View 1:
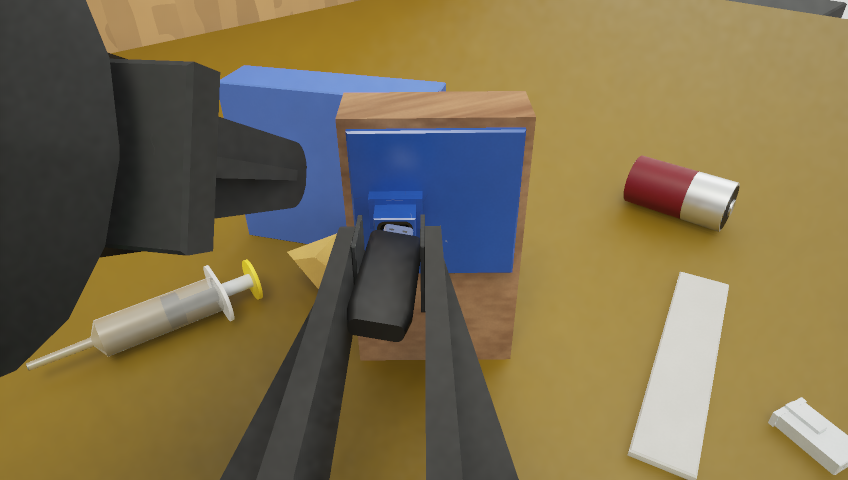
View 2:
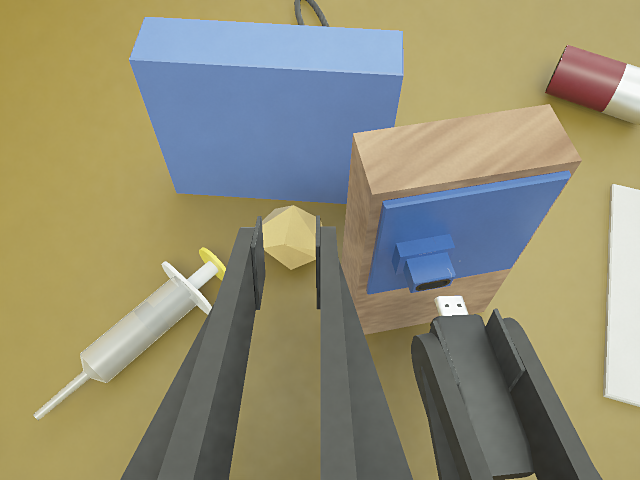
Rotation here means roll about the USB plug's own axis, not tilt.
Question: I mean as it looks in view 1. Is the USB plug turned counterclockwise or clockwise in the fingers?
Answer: clockwise
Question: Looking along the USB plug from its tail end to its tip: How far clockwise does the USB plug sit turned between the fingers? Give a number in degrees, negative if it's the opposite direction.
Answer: 10
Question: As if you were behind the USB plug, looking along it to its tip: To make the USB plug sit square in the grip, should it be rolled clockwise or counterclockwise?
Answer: counterclockwise
